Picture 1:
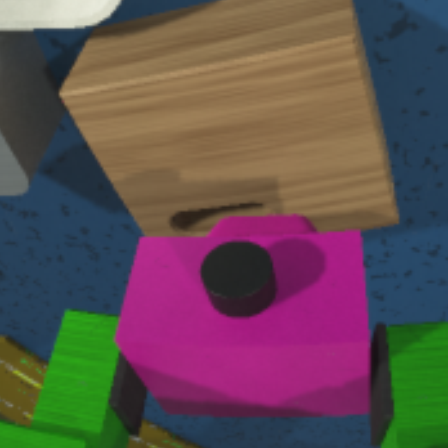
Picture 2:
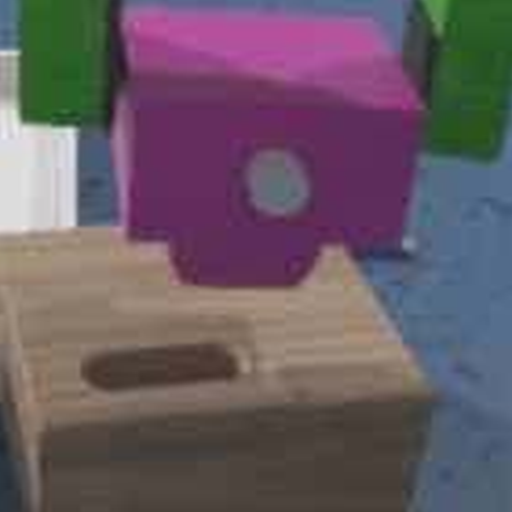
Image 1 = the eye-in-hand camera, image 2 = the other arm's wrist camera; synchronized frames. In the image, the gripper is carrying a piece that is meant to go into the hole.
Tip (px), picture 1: [264, 225]
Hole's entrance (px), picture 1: [221, 220]
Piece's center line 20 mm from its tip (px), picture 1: [259, 293]
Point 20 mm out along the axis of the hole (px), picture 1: [213, 280]
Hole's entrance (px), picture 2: [164, 365]
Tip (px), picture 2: [240, 277]
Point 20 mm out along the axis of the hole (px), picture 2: [172, 269]
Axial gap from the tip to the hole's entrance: 0.0114 m
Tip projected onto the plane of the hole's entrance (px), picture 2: [234, 329]
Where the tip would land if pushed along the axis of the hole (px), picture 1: [266, 191]

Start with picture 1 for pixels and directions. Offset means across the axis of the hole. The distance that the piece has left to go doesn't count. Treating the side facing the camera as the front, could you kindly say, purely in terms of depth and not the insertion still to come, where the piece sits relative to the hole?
In front of it

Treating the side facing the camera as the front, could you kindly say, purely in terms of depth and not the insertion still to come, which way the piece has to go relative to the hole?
Toward the back

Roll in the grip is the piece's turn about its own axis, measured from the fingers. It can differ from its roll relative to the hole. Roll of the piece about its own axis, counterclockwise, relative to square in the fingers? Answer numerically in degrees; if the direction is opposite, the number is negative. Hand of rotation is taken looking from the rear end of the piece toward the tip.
6

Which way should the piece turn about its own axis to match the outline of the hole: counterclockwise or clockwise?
Counterclockwise

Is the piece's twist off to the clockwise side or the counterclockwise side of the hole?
clockwise

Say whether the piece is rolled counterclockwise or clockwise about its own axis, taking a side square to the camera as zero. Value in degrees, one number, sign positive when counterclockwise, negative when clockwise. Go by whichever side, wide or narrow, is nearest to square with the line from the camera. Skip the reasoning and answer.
10

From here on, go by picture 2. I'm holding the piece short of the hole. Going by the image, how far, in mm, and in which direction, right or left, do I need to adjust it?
11.7 mm, left
